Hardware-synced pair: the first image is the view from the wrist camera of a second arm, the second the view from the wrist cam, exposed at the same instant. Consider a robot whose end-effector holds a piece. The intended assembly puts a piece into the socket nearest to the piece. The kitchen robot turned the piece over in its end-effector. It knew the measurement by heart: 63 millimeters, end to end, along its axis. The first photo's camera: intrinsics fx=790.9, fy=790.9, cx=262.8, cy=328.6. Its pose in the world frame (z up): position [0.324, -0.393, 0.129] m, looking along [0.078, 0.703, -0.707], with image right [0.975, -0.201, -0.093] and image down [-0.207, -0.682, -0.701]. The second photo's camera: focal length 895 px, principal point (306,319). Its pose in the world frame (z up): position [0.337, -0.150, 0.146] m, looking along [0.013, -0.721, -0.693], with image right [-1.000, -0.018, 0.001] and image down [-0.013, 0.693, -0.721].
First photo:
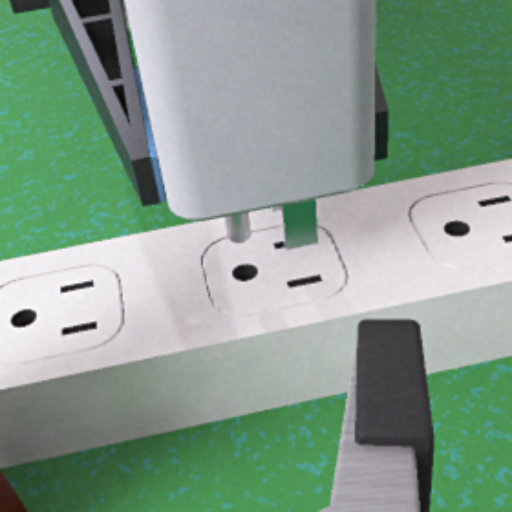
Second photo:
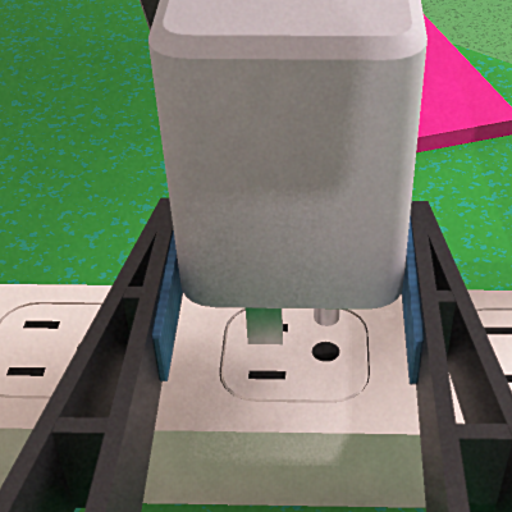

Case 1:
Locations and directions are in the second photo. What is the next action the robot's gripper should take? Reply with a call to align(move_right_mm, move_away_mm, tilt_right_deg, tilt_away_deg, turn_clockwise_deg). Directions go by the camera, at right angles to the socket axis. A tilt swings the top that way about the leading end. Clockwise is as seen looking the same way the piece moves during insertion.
align(0.0, 0.3, 0, 0, 0)

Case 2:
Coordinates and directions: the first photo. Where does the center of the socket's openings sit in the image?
(272,266)

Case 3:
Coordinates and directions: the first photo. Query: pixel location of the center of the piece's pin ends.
(268,231)

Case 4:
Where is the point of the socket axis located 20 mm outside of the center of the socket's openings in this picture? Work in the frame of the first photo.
(263,186)

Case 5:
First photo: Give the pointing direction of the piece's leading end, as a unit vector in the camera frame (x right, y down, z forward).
[0.09, 0.71, 0.70]

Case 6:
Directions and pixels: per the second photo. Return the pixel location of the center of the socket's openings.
(295,351)

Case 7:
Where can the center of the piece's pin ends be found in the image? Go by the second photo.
(294,318)

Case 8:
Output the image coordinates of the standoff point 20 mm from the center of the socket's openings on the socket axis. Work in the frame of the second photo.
(294,272)

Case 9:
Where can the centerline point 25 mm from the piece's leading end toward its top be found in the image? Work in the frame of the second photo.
(293,210)

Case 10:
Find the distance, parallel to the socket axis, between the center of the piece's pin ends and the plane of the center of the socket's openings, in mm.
9 mm

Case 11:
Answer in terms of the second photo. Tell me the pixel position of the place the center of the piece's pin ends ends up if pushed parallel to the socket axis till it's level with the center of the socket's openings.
(295,352)

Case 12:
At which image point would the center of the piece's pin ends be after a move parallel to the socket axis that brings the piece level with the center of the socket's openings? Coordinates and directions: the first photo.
(272,265)
